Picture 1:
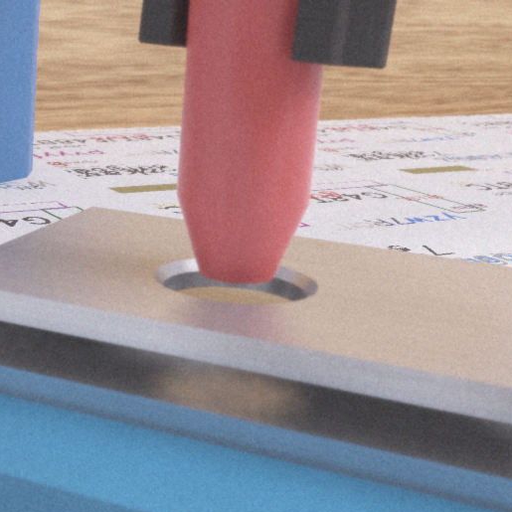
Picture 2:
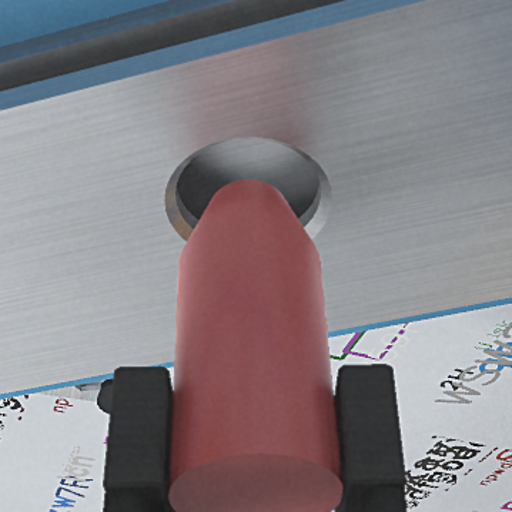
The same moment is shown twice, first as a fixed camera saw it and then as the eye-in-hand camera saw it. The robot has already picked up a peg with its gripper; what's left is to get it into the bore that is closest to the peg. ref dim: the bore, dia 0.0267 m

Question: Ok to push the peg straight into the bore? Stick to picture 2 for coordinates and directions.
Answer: Yes. It's lined up and straight, so slide it straight in.
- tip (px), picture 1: (235, 273)
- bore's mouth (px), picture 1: (235, 279)
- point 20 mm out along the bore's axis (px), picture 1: (243, 174)
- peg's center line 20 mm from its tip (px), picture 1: (245, 168)
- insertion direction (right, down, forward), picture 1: [-0.04, 0.96, 0.27]
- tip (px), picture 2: (248, 208)
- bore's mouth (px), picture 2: (248, 204)
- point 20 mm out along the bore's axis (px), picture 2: (251, 286)
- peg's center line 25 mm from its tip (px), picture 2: (251, 315)
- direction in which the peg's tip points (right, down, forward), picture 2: [-0.03, -0.79, 0.61]
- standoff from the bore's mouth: 1.2 mm
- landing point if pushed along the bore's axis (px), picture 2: (247, 203)
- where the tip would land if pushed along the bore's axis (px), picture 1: (235, 279)
